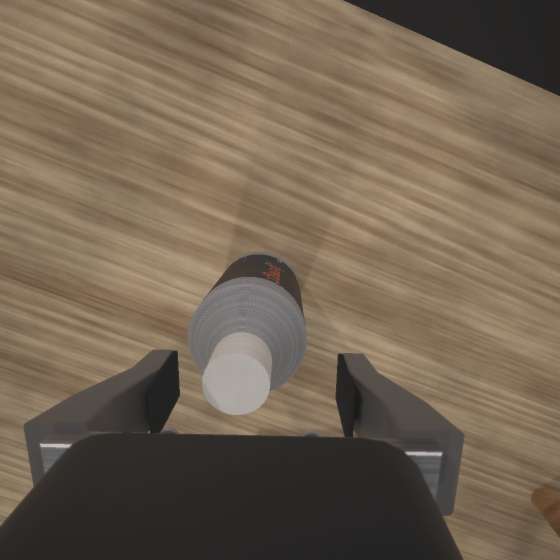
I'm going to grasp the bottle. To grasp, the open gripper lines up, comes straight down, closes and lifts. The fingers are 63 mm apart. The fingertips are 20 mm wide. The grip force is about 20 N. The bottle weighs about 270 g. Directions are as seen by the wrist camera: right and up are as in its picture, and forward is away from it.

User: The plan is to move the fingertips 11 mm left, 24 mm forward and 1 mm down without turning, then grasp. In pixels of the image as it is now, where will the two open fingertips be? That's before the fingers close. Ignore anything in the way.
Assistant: [169, 362] and [304, 365]

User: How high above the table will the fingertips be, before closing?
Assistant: 131 mm

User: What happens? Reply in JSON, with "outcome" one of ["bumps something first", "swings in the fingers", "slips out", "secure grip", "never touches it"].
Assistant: {"outcome": "secure grip"}
